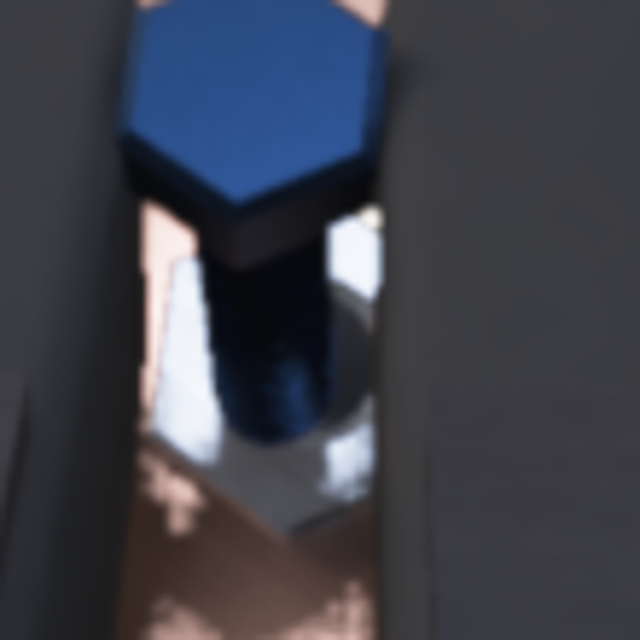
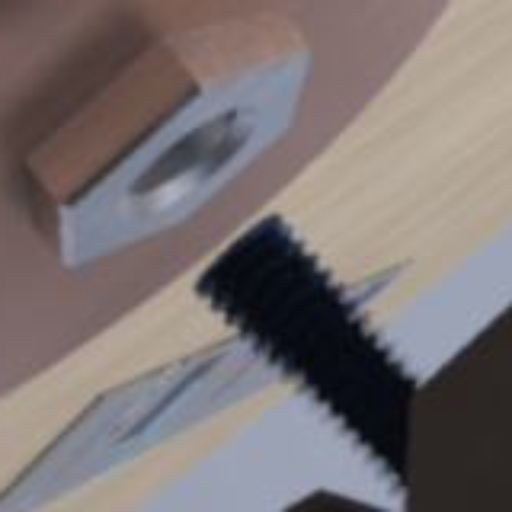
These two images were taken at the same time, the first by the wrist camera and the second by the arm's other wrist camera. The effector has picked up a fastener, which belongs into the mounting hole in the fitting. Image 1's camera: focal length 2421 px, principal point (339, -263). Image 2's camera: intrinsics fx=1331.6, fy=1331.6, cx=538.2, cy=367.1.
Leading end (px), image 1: (272, 387)
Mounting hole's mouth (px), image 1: (307, 358)
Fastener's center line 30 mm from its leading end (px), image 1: (255, 118)
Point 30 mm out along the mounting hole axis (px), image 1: (302, 165)
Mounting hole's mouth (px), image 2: (190, 163)
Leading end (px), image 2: (235, 251)
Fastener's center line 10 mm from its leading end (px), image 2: (376, 399)
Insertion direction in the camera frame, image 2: [-0.64, -0.77, 0.00]
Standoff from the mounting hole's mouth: 5.6 mm
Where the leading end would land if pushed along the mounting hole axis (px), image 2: (162, 162)
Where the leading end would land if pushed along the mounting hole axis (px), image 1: (274, 414)
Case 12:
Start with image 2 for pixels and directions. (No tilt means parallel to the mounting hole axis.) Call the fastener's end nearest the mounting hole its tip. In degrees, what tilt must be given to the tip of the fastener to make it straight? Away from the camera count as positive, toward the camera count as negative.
+3°
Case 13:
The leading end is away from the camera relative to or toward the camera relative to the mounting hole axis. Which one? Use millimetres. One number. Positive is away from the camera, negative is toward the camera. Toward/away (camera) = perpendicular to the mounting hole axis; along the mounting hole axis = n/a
-3.1
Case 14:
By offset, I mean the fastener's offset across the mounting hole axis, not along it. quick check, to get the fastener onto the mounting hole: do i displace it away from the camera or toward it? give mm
away from the camera, 3.1 mm
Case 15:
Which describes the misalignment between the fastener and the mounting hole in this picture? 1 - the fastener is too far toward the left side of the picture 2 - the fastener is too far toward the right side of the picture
1
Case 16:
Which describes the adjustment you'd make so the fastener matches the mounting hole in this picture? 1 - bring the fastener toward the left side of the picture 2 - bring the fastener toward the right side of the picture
2
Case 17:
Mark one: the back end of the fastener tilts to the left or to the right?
right
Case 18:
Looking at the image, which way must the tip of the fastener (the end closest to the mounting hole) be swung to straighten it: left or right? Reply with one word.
right
